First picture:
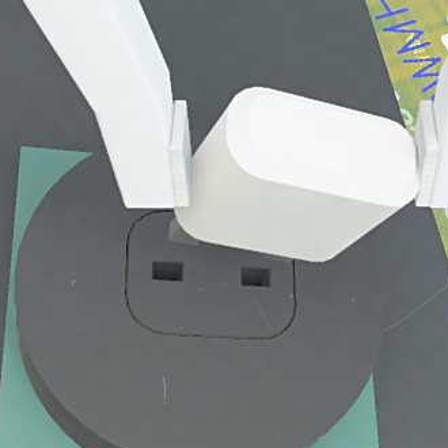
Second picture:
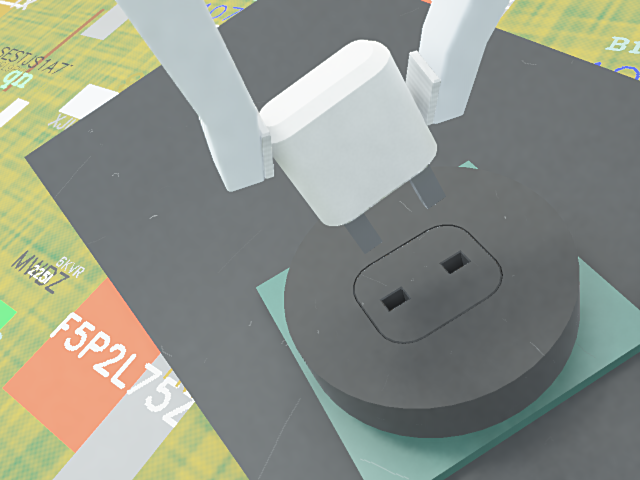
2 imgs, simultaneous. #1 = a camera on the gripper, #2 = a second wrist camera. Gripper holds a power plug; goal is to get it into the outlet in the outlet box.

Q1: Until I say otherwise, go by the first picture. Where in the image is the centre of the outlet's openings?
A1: (212, 273)

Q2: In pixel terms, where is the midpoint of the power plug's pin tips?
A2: (230, 244)

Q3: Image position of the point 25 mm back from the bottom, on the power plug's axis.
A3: (272, 202)

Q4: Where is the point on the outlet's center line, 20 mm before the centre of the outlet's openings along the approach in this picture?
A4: (226, 235)

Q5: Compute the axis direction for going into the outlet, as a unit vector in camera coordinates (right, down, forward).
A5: [-0.23, 0.39, 0.89]

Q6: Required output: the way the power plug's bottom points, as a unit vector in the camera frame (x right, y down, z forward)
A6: [-0.38, 0.26, 0.89]

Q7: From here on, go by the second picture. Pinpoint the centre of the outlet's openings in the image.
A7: (425, 280)

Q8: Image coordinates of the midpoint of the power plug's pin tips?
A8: (403, 222)

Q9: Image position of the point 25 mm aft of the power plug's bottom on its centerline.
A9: (365, 163)

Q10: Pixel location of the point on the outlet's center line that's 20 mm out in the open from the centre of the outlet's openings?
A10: (413, 240)

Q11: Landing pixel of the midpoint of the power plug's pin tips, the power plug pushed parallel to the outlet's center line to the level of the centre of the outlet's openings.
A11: (418, 271)

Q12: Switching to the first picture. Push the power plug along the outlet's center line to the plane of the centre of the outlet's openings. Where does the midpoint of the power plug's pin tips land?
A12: (212, 289)

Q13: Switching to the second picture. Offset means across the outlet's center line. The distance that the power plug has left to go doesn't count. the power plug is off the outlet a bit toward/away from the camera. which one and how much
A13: away, 4 mm

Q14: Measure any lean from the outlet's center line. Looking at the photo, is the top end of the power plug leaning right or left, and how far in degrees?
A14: Left, 11°

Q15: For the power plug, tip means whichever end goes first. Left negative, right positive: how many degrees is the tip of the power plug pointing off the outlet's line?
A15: 11°

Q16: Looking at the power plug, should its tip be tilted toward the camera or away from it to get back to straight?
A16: away

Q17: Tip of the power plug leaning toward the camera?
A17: Yes

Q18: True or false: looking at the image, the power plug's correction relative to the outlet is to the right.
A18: True

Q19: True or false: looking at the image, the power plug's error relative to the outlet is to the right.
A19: False

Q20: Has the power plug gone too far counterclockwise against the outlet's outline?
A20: No
